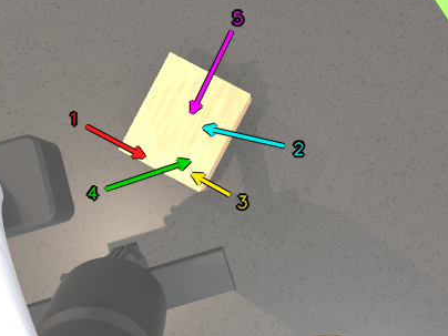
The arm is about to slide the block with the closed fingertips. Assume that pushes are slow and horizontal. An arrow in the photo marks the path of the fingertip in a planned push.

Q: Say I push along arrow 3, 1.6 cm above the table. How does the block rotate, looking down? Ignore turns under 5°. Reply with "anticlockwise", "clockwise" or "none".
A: clockwise
